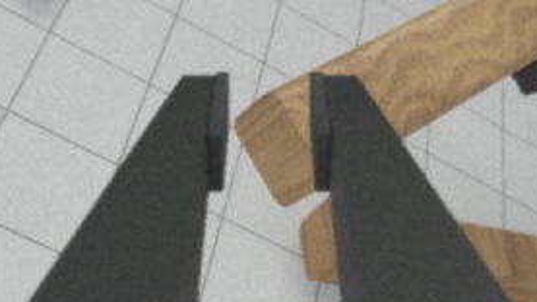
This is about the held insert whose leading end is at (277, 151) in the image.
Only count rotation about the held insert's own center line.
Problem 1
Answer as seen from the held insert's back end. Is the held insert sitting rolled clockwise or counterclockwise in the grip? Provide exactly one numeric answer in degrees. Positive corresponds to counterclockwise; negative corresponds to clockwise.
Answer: -7.9

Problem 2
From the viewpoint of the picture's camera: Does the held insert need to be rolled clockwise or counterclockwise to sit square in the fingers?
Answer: Clockwise

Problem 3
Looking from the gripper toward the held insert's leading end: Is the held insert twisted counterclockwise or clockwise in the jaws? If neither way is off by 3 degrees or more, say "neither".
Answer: Clockwise
